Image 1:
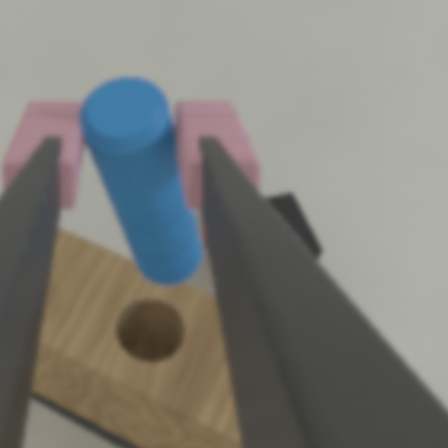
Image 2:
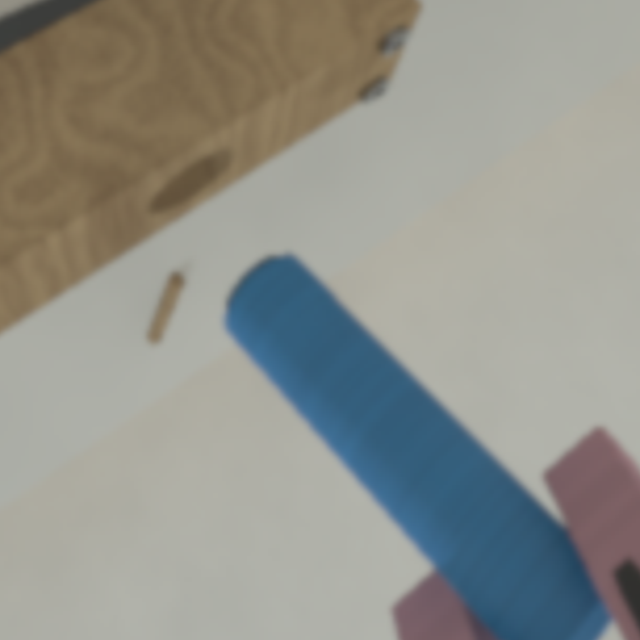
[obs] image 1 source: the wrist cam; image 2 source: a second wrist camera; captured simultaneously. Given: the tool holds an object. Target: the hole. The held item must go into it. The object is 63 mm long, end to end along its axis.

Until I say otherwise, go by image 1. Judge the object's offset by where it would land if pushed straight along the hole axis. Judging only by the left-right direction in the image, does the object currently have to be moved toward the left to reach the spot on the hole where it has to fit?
Yes
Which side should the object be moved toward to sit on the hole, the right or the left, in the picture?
left
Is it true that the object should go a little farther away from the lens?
No
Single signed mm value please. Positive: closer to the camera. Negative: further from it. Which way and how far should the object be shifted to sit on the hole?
10
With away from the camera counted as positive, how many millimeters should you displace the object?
-10 mm
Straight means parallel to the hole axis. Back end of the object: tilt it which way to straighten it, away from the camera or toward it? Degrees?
Away from the camera, 12°
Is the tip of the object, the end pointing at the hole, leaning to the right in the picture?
Yes
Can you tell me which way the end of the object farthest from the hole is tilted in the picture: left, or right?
Left
